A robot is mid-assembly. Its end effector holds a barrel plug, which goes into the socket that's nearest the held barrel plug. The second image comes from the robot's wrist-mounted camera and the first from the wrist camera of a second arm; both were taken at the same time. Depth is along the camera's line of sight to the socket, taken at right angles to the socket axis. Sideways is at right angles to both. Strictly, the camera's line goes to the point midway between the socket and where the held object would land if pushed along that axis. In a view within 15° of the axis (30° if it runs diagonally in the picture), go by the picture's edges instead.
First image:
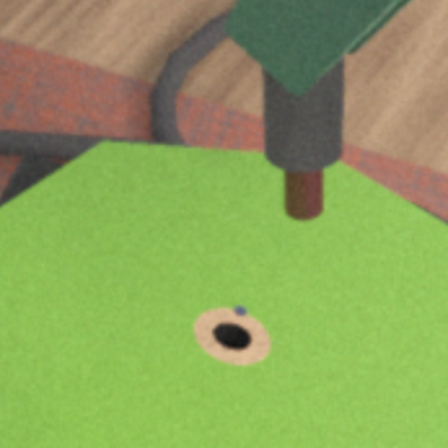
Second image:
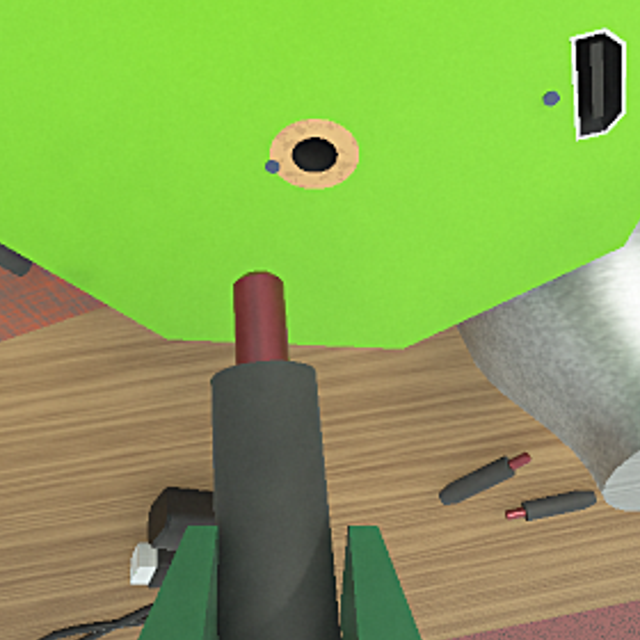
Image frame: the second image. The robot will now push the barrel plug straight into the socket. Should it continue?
Not yet. Swing the barrel plug's back end 5.7° left and 16.2° towards the camera, pivoting on its tip. Move the barrel plug 6.3 mm right and 1.3 mm away from the camera. Then guide it straight in.
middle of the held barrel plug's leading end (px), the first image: [303, 213]
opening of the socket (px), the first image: [232, 336]
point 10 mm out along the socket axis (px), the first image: [249, 290]
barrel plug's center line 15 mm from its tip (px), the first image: [303, 127]
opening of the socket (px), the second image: [314, 155]
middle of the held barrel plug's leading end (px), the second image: [257, 278]
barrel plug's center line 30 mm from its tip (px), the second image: [276, 582]
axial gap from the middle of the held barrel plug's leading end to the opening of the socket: 22.6 mm
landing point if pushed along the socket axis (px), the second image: [266, 146]
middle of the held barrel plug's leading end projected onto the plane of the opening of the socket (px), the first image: [260, 320]
